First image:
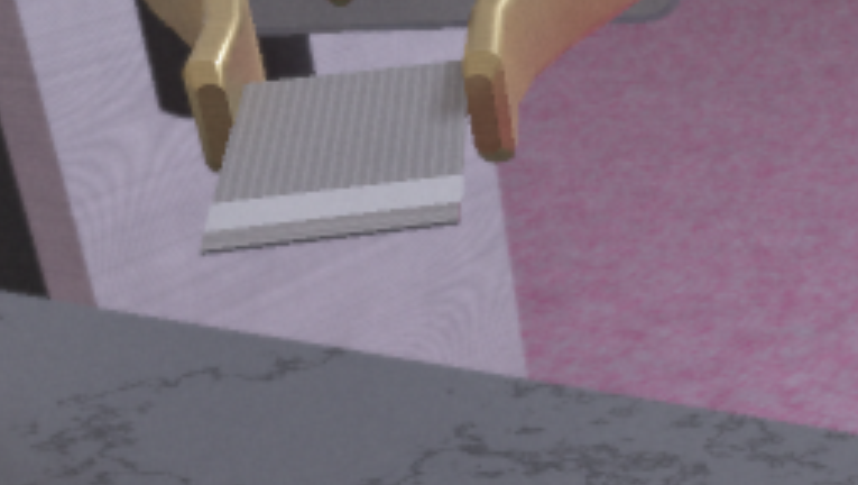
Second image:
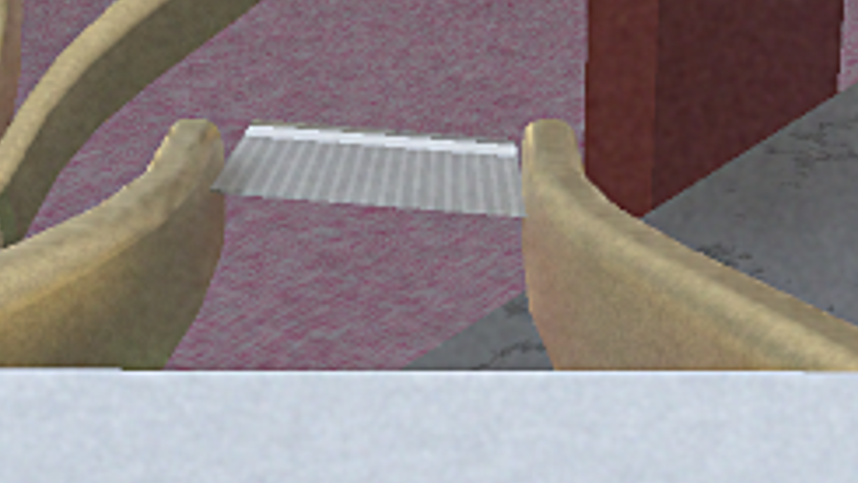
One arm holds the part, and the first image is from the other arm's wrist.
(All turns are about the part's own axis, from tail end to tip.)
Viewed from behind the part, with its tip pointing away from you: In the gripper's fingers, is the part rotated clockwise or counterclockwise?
clockwise

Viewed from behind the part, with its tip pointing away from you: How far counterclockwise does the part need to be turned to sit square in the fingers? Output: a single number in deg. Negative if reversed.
4
